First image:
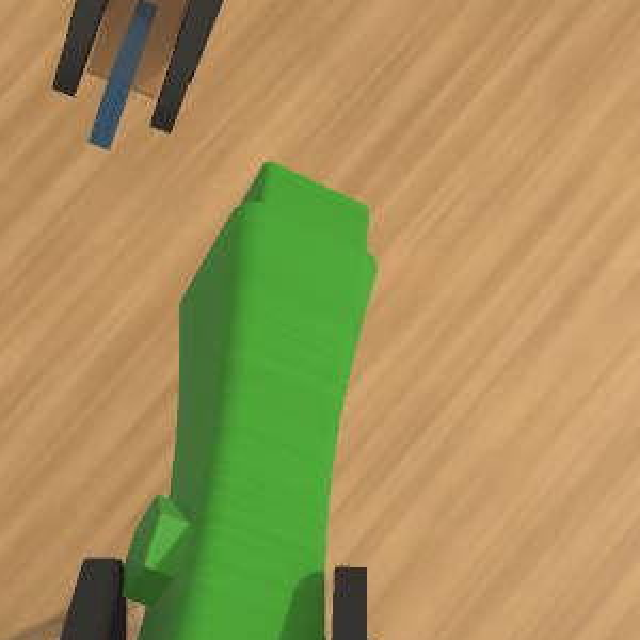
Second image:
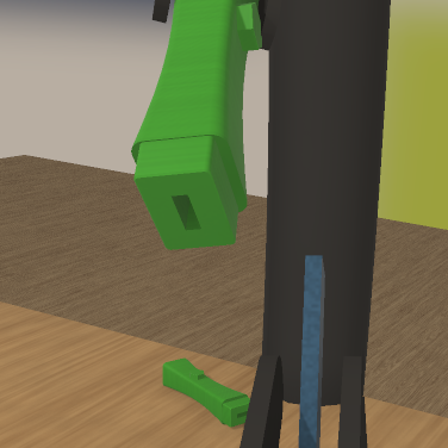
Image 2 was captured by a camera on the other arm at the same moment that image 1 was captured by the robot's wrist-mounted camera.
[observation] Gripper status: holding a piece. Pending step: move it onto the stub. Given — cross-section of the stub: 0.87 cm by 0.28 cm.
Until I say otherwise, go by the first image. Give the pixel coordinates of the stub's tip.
(109,113)

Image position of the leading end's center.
(282,242)

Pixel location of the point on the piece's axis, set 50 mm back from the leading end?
(238,563)

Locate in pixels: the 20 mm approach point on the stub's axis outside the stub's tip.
(89,167)

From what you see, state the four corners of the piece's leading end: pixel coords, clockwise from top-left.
(266,156), (373,206), (297,320), (197,277)

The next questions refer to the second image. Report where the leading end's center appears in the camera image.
(186,212)

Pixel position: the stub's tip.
(315,265)

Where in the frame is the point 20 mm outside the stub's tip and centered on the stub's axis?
(319,161)

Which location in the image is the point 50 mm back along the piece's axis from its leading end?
(210,37)

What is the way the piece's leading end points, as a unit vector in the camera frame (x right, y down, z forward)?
[0.01, 0.84, -0.55]

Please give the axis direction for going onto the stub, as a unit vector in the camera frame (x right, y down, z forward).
[-0.02, 0.96, -0.29]

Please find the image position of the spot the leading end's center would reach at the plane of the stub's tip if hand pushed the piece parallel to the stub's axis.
(181,272)

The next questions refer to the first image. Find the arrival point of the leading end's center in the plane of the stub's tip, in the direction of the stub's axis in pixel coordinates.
(283,209)

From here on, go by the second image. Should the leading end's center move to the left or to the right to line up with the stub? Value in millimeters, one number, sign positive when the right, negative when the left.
+23

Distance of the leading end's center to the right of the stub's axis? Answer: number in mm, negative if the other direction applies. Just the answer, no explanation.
-23

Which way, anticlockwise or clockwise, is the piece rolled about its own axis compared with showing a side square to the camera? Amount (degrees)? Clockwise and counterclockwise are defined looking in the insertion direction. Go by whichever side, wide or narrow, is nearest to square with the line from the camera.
clockwise, 22°

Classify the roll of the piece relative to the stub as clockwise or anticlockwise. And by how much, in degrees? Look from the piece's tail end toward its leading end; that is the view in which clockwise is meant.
clockwise, 6°

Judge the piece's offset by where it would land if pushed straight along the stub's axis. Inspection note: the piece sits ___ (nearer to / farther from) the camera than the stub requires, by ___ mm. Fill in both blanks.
Farther from, 7 mm

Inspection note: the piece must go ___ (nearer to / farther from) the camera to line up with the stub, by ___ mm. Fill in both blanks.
Nearer to, 7 mm

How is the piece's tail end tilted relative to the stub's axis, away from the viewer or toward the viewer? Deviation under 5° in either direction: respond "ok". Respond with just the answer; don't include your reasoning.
away
